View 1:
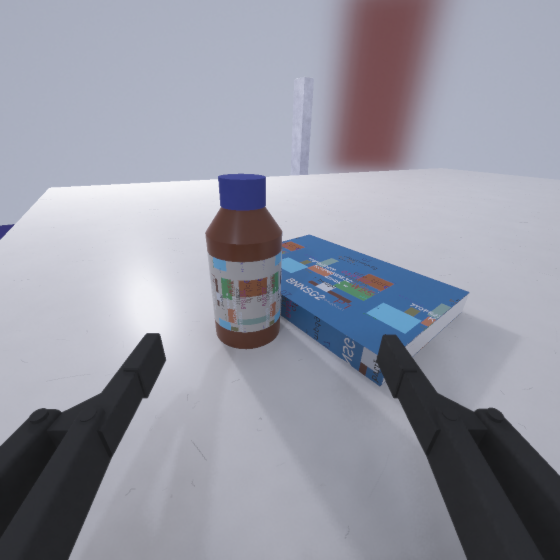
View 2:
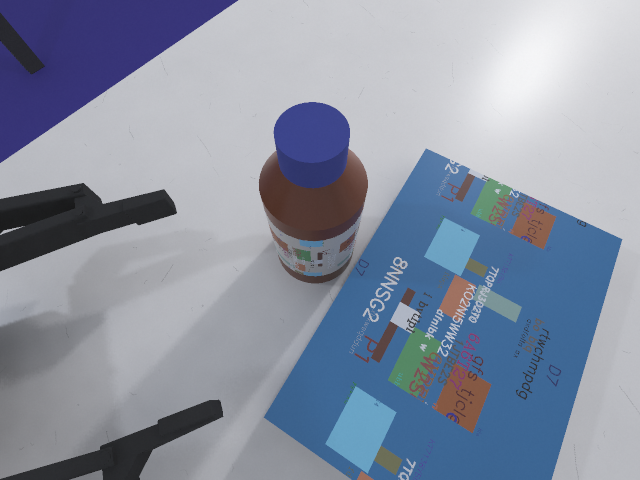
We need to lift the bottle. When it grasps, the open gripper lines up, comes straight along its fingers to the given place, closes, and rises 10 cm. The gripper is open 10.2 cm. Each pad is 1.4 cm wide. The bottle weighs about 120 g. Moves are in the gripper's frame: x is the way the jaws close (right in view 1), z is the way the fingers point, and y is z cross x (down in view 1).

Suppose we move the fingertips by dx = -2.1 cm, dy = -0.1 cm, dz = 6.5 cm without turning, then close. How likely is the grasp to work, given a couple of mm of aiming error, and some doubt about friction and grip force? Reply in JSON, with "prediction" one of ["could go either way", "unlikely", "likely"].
{"prediction": "likely"}

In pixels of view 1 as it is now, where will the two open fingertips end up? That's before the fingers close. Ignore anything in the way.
[167, 280] and [316, 282]

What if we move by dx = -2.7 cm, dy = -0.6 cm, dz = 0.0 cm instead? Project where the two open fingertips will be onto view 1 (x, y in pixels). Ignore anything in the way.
[102, 336] and [324, 337]
